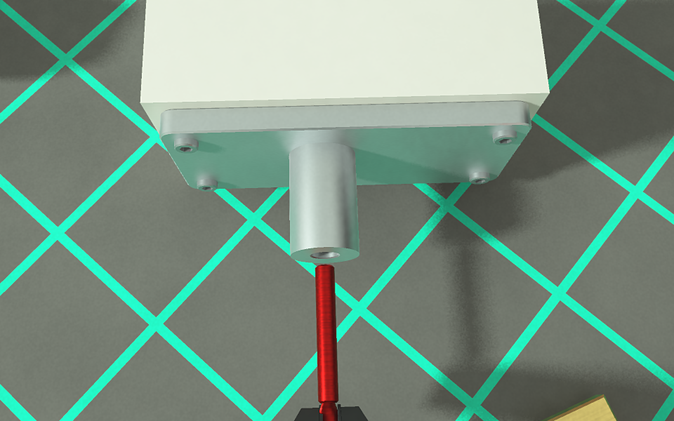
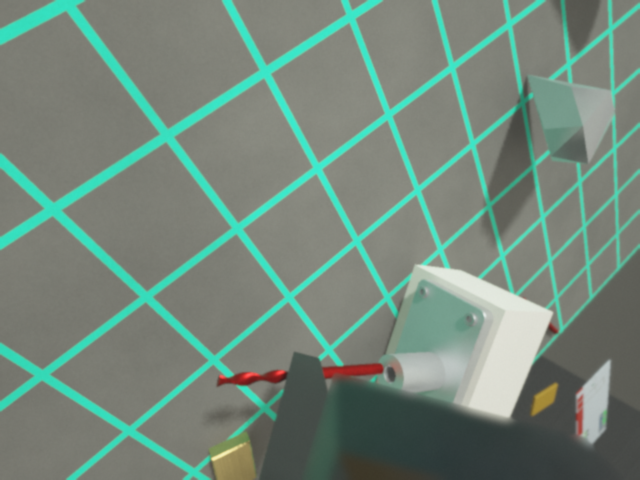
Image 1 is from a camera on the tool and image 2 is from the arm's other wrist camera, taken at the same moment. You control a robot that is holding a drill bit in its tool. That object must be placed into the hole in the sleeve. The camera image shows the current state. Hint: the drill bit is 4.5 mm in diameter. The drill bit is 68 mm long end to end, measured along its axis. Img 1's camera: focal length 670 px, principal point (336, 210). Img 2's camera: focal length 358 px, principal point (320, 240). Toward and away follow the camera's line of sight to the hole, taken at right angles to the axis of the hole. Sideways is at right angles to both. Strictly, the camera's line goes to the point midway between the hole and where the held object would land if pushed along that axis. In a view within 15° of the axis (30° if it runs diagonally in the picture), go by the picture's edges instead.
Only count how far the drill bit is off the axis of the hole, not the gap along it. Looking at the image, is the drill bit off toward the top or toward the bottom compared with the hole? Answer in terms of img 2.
It's off toward the top of the image.
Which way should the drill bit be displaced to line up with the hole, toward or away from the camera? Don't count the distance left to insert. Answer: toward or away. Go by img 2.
toward
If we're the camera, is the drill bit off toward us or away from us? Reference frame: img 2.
away from us
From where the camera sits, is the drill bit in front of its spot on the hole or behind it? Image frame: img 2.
behind
